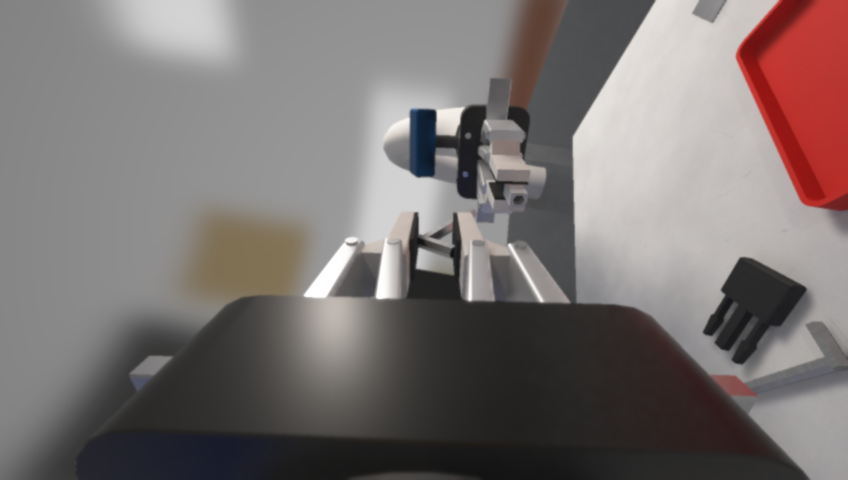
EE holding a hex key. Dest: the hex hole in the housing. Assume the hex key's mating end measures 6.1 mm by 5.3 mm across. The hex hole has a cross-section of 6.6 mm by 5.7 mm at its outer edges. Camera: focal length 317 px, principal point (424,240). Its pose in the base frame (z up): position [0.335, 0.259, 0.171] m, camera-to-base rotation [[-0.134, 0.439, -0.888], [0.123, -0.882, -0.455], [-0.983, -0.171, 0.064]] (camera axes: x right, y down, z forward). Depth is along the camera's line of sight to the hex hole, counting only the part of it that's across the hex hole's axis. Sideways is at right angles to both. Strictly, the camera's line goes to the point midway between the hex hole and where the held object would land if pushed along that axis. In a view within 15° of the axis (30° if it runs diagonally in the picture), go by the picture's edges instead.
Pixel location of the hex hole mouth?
(518,200)

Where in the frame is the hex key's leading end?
(472,212)

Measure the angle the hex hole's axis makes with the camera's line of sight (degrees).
23

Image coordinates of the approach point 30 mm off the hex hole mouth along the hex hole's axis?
(531,221)

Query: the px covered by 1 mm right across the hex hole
1.9

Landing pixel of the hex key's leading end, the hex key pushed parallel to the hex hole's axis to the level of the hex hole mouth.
(472,211)

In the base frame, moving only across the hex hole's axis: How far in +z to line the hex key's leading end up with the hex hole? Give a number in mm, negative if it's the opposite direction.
-24.1

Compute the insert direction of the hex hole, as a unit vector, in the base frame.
[-1.00, -0.01, 0.06]

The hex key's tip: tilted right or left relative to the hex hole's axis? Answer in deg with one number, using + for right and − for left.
29

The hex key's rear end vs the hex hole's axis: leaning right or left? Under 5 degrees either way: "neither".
left

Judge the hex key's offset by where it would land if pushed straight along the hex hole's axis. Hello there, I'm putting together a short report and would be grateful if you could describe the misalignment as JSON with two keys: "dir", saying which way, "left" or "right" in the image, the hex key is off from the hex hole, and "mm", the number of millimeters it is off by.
{"dir": "left", "mm": 26.0}

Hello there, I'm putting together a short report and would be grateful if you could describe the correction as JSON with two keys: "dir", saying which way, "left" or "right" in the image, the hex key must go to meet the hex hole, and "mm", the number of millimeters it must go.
{"dir": "right", "mm": 26.0}

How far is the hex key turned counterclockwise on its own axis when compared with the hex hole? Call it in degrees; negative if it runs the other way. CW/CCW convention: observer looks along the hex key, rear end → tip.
1

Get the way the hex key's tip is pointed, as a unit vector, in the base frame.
[-0.87, 0.06, -0.48]

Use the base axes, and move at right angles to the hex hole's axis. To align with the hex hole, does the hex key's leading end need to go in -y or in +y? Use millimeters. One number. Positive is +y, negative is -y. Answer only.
10.3
